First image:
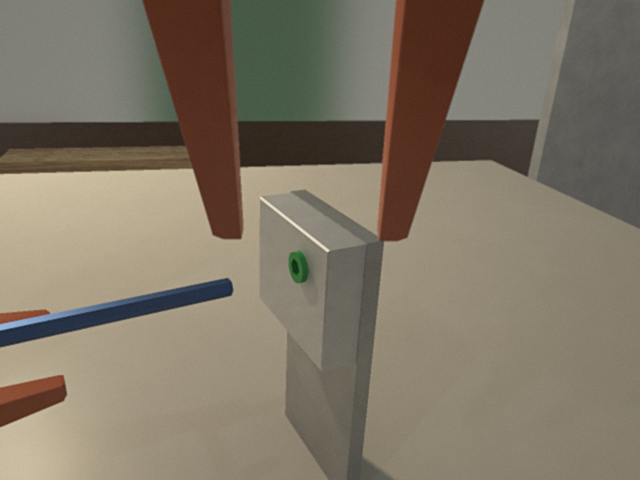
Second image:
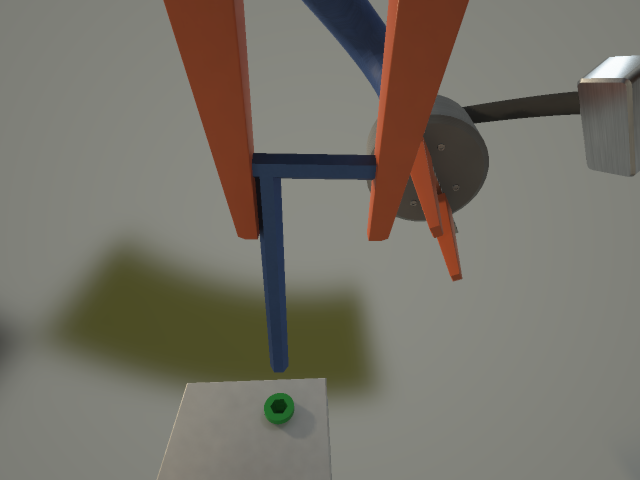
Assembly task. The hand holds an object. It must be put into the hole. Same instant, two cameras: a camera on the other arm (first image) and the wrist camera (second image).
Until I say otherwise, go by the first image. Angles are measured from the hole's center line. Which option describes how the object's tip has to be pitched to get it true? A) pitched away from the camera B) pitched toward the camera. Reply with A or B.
B

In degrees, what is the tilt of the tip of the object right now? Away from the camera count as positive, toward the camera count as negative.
+2°

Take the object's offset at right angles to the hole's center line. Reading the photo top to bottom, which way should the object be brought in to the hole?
Toward the top

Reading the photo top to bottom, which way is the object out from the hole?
Toward the bottom

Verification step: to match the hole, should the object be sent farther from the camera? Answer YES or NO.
YES

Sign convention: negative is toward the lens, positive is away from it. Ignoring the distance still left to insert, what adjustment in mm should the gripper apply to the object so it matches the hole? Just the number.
1.5
